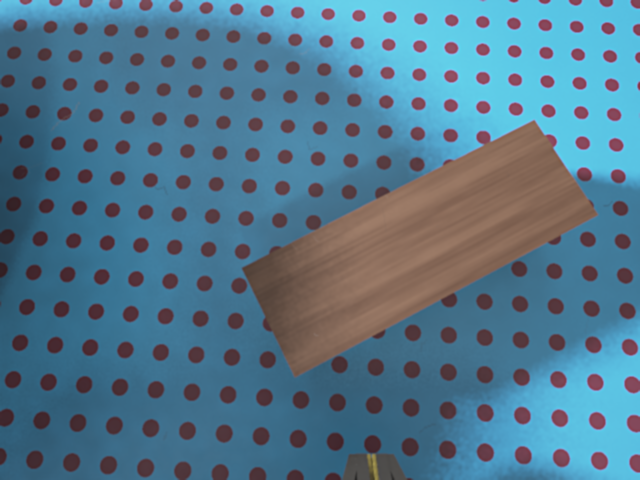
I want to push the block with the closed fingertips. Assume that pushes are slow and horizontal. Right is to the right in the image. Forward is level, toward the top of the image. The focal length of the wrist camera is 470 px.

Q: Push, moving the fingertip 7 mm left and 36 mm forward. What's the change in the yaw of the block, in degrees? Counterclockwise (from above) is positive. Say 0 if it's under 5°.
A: -18
